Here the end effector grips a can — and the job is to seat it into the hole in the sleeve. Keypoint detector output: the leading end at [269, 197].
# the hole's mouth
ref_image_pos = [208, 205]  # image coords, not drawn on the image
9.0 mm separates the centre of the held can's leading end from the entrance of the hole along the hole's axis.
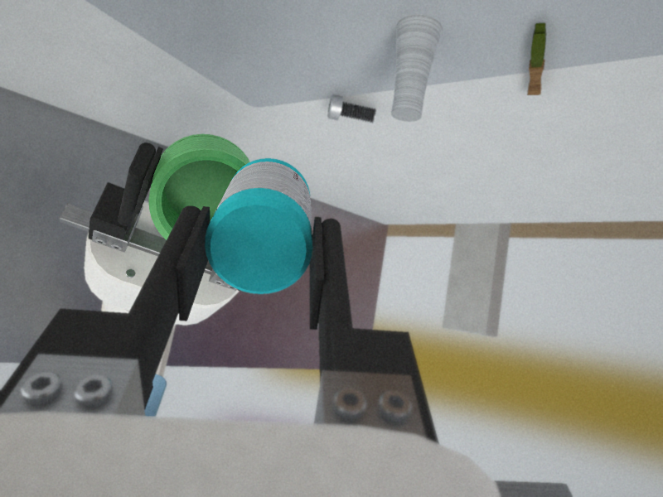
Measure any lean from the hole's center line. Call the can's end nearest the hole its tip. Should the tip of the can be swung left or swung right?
It should be swung left.
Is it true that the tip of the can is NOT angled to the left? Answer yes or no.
yes
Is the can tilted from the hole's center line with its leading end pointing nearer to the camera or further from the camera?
further
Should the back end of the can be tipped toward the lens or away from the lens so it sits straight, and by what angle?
Away from the lens, 4°
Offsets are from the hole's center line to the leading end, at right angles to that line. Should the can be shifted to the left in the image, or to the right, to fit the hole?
It should be shifted to the left.
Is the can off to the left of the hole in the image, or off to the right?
It's off to the right.
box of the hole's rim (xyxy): [161, 161, 253, 245]
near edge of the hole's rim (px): [194, 162]
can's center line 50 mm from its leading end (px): [259, 248]
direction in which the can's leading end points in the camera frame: [-0.06, -0.42, 0.91]
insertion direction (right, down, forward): [-0.27, -0.42, 0.87]
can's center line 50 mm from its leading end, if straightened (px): [294, 249]
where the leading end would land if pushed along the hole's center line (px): [266, 190]
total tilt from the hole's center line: 12°
